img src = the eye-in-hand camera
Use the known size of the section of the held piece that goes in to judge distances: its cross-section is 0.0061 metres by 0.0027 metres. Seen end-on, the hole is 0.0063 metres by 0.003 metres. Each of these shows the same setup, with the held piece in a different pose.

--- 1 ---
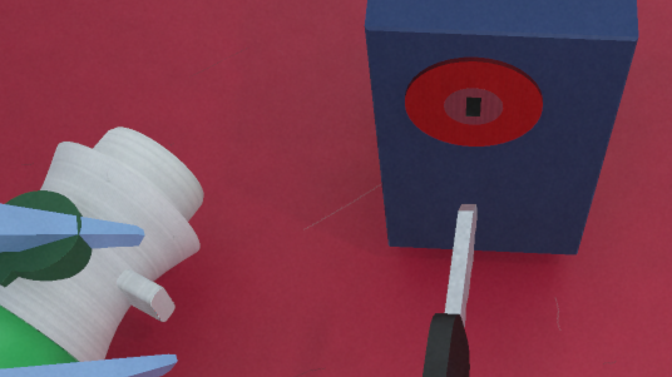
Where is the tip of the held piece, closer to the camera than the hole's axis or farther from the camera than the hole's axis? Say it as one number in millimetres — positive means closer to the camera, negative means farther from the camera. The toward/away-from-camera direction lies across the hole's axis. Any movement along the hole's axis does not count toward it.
4.6
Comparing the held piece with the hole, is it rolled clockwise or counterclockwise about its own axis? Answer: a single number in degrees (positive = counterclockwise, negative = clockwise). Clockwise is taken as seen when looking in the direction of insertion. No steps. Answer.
8.9

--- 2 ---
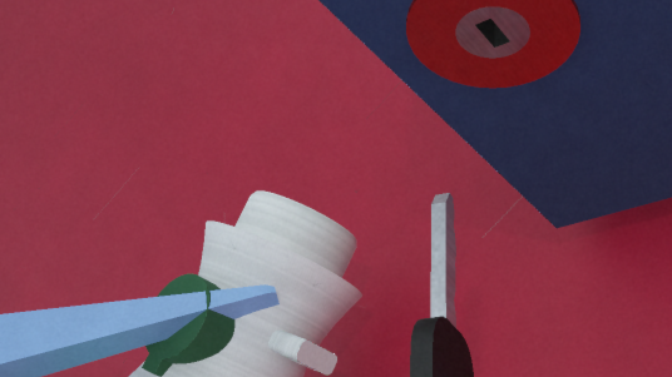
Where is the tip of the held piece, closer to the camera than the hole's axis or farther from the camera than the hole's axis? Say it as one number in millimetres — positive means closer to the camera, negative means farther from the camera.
-27.6
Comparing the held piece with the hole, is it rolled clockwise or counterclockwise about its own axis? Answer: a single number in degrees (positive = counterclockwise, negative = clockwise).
-13.9

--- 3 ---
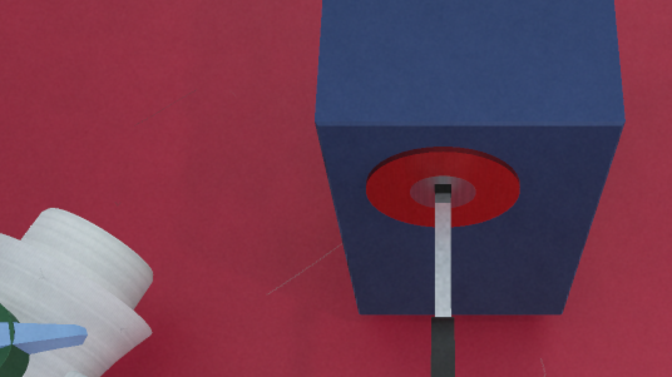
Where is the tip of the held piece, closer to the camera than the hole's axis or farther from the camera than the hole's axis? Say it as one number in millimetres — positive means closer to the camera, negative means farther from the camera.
0.0
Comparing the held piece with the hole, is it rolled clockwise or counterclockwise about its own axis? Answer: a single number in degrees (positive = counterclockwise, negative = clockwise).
0.0

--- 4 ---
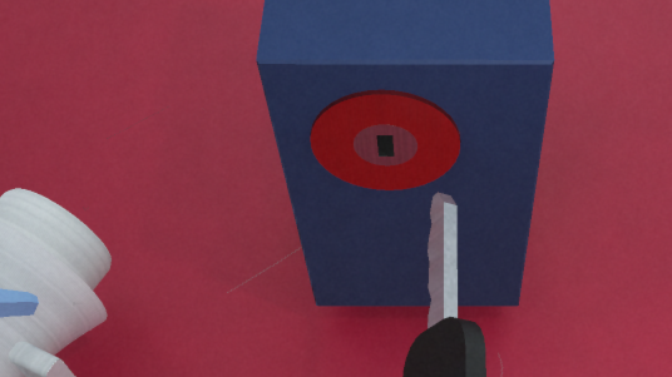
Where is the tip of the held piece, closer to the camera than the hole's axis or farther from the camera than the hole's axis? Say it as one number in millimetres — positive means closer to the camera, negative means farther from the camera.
-0.2
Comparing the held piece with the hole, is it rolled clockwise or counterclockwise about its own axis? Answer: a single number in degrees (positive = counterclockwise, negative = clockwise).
-29.3

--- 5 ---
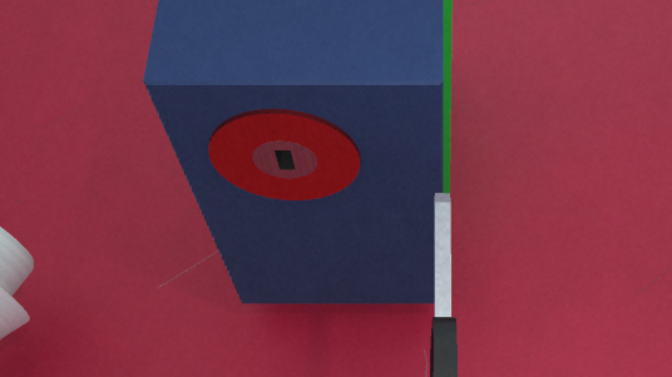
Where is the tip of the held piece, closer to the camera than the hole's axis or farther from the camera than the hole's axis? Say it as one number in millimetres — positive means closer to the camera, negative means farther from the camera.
4.6
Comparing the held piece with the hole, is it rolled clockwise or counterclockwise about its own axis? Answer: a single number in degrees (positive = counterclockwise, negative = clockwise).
-2.3
